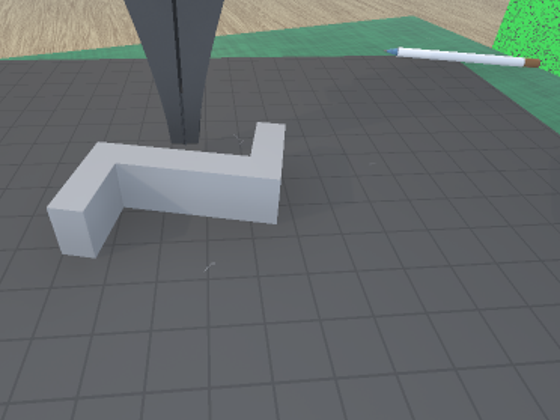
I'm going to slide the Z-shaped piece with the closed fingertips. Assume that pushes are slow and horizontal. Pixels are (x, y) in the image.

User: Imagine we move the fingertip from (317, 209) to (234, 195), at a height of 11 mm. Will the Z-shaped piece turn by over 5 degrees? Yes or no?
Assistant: No
